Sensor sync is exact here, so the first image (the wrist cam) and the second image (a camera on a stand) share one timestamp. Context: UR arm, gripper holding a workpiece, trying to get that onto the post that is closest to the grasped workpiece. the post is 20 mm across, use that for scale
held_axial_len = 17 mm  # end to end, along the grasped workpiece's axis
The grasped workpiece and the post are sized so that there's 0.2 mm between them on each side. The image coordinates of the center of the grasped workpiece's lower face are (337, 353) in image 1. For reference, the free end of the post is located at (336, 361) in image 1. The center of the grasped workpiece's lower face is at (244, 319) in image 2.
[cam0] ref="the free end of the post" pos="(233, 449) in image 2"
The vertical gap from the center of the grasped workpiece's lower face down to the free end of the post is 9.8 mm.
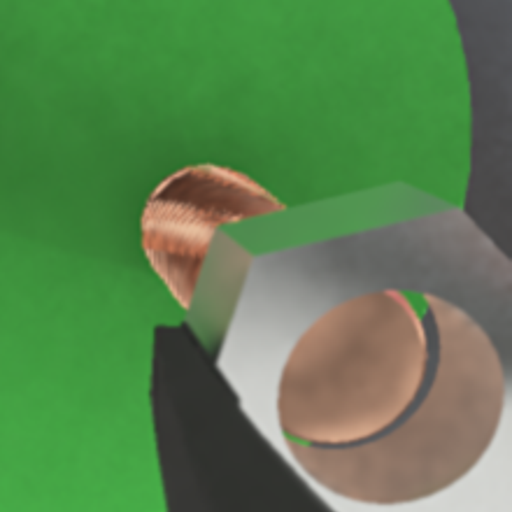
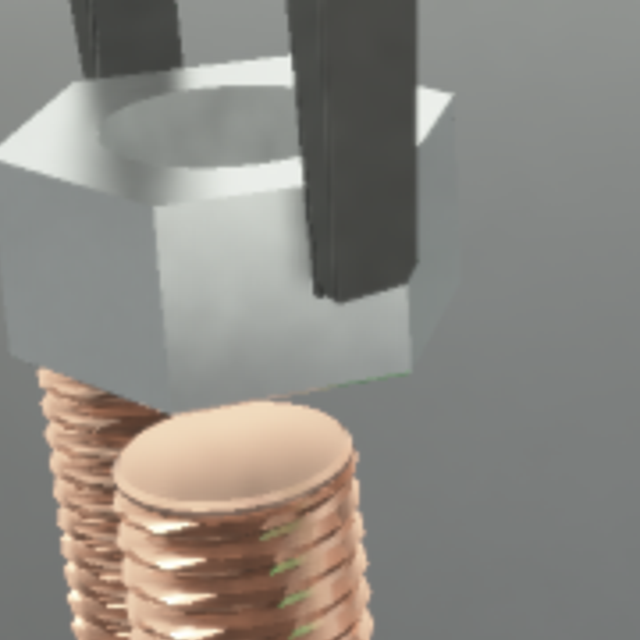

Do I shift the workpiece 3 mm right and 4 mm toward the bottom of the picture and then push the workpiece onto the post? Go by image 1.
Yes. It's already straight, so go ahead.
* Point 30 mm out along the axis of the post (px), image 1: (423, 450)
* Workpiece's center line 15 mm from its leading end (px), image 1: (383, 393)
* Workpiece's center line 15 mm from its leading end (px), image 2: (231, 148)
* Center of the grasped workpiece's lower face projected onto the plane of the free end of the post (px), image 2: (256, 426)
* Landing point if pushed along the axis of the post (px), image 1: (314, 329)
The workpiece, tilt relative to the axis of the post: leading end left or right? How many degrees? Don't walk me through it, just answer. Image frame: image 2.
Left, 1°
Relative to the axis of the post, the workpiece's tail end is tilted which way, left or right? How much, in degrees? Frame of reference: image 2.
Right, 1°
